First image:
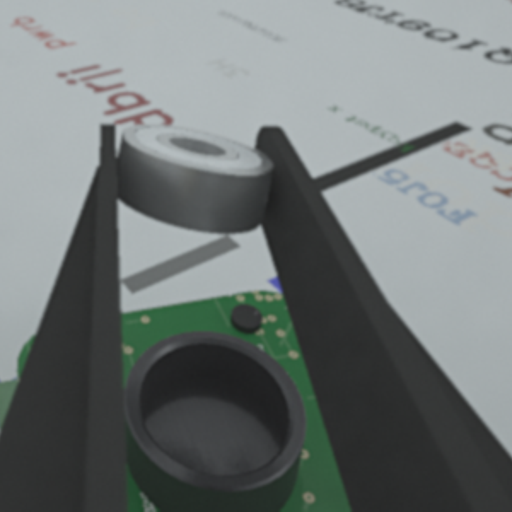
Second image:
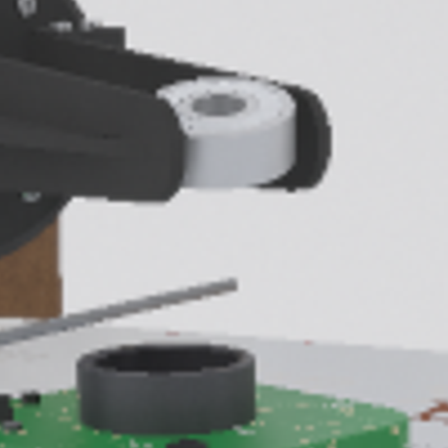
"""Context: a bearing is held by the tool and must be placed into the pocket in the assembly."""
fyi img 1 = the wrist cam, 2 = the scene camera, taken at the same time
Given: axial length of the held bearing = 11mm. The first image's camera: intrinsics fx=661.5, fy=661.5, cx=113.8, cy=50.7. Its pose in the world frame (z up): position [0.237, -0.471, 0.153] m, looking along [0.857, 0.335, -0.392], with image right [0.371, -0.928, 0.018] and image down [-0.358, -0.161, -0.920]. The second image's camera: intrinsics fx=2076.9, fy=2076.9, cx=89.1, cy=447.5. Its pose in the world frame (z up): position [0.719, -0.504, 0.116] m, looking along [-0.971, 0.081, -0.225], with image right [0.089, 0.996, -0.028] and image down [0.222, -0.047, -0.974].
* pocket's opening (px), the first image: (213, 399)
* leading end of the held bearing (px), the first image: (186, 201)
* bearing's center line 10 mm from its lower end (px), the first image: (196, 149)
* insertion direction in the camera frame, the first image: [-0.02, 0.92, 0.39]
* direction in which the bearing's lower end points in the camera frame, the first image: [-0.18, 0.98, 0.12]
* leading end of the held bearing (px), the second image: (219, 158)
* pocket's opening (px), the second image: (166, 358)
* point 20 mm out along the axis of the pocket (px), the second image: (164, 254)
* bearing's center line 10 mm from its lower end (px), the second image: (218, 108)
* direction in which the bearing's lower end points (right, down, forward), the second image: [0.05, 0.85, 0.52]
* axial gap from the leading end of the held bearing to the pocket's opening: 38.4 mm
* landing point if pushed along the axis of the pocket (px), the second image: (222, 362)
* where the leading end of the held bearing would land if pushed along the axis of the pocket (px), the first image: (174, 356)
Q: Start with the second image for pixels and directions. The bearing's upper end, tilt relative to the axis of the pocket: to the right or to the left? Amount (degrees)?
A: left, 1°
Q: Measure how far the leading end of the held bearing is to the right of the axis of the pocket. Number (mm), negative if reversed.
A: 10.7
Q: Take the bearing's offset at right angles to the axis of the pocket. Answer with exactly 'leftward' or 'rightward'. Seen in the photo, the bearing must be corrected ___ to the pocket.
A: leftward
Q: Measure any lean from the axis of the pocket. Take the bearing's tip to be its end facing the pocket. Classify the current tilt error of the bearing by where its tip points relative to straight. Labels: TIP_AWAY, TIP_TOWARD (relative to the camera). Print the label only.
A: TIP_AWAY
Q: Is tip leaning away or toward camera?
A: away
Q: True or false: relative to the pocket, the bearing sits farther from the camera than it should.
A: False
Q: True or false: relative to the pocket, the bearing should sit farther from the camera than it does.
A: True
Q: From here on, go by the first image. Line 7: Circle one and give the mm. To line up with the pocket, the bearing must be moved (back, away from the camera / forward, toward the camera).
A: Forward, toward the camera, 8.6 mm
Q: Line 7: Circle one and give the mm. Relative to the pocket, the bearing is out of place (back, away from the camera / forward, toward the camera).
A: Back, away from the camera, 8.6 mm
